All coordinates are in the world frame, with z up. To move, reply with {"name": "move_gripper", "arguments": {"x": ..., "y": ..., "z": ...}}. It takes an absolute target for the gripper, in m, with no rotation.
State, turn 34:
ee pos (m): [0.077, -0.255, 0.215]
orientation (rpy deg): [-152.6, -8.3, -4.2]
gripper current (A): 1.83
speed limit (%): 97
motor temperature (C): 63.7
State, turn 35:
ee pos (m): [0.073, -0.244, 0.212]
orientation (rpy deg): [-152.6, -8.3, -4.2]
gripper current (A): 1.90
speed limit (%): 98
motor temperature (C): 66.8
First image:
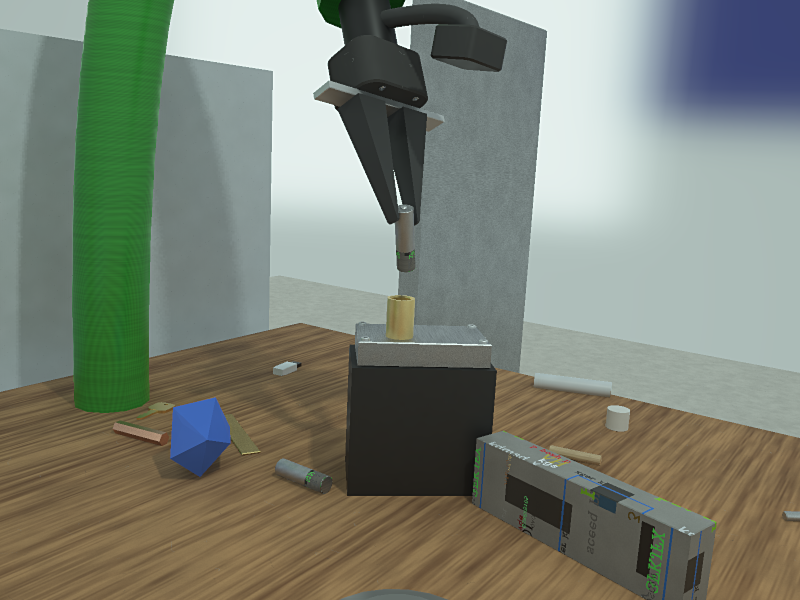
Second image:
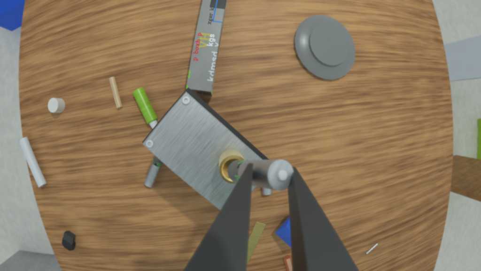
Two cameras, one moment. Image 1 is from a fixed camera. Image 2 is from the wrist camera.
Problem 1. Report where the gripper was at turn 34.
[0.077, -0.255, 0.215]
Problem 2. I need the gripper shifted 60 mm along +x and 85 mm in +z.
{"name": "move_gripper", "arguments": {"x": 0.133, "y": -0.244, "z": 0.297}}
